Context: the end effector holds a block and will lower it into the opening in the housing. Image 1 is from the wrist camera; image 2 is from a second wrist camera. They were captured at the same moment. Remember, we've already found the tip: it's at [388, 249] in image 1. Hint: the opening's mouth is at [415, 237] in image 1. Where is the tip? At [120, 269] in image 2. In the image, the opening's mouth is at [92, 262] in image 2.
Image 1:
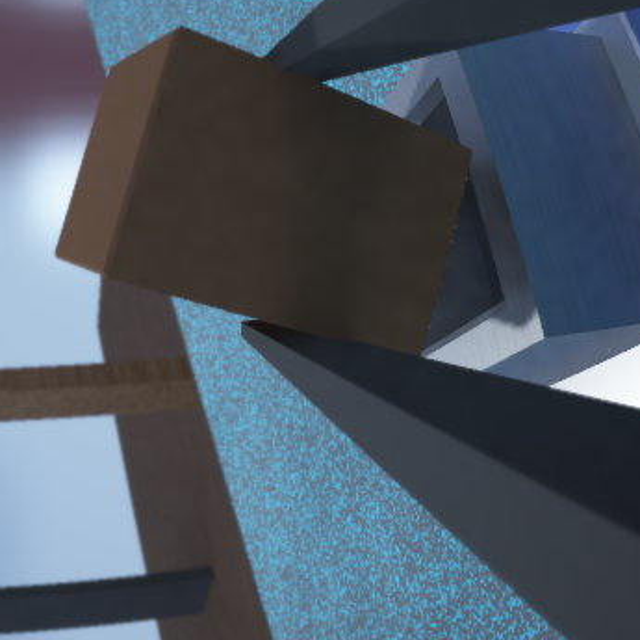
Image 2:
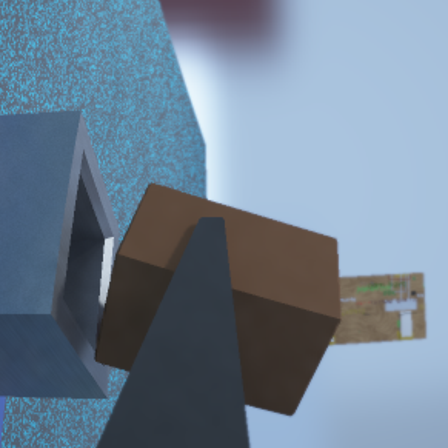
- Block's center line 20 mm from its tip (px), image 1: [284, 213]
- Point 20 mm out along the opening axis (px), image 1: [309, 241]
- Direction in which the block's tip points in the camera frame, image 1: [0.91, 0.28, 0.32]
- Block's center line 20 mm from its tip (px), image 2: [202, 294]
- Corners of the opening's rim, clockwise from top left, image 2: [84, 161], [111, 239], [102, 356], [66, 294]
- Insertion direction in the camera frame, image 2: [-1.00, 0.04, -0.03]
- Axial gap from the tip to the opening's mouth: 8.2 mm
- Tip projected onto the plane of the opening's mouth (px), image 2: [87, 270]
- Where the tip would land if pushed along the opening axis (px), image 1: [431, 247]

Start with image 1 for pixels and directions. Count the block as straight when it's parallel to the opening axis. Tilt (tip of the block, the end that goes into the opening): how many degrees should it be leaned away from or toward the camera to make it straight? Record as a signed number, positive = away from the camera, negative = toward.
-8°

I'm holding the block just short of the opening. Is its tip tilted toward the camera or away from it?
Away from the camera.

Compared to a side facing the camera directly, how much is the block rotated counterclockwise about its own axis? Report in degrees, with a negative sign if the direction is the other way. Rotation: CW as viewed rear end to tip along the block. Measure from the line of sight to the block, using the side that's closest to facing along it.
+7

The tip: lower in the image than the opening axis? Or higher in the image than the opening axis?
Lower

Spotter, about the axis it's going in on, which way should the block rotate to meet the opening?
Counterclockwise

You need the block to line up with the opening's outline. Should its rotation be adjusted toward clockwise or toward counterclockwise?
It should be adjusted toward counterclockwise.

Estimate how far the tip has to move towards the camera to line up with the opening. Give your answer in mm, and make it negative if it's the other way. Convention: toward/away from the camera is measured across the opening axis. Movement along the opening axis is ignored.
-5.1

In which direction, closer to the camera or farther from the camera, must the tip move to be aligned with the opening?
Farther
